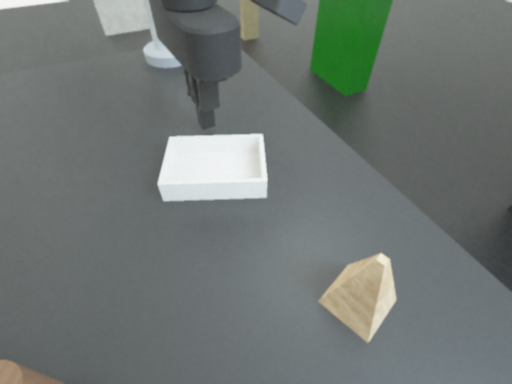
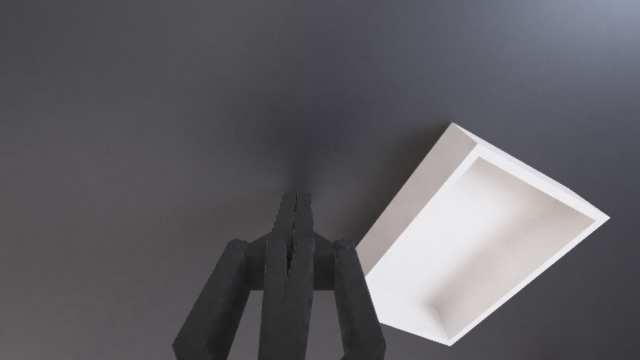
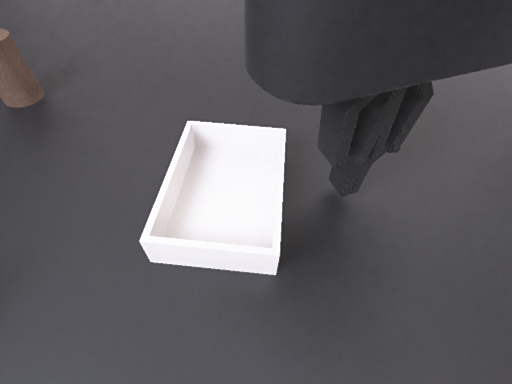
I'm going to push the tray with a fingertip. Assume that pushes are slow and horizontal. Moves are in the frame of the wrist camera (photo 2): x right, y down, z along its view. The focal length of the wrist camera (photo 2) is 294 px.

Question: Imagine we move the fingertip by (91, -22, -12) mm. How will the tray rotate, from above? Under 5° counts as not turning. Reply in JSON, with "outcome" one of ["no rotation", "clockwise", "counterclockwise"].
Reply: {"outcome": "clockwise"}
